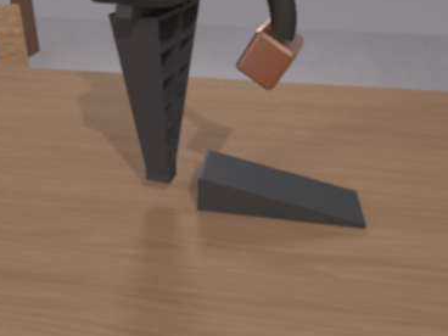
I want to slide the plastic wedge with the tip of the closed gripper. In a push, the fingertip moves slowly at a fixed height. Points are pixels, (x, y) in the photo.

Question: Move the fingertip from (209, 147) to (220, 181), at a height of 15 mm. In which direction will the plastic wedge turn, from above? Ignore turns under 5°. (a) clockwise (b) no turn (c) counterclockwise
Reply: c
